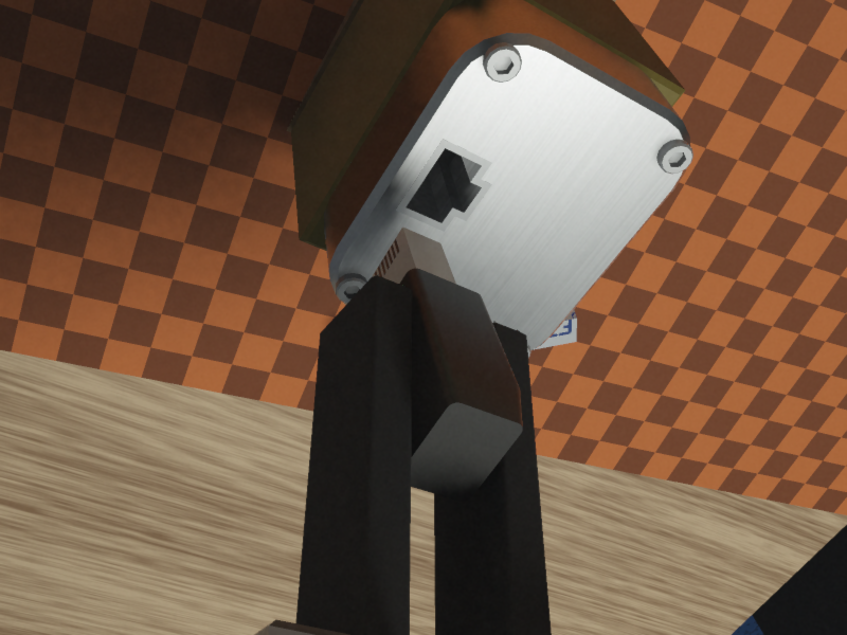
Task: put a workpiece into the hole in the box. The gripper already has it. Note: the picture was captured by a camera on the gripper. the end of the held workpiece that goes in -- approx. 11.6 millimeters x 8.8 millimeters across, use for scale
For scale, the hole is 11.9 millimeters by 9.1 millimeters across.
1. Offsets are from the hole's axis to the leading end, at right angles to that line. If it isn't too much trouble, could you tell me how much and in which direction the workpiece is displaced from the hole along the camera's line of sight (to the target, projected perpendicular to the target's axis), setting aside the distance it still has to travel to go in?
3.6 mm away from the camera
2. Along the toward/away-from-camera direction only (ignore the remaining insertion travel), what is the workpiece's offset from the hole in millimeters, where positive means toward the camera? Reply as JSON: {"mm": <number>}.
{"mm": -3.6}
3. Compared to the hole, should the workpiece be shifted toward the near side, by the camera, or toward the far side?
Toward the near side, 3.6 mm.
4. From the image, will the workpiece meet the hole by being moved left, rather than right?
No
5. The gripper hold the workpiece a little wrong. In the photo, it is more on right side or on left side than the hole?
Left side
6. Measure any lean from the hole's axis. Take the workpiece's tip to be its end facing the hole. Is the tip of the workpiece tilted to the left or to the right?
The tip is tilted to the left.
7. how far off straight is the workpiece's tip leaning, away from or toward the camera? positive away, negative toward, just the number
+4°
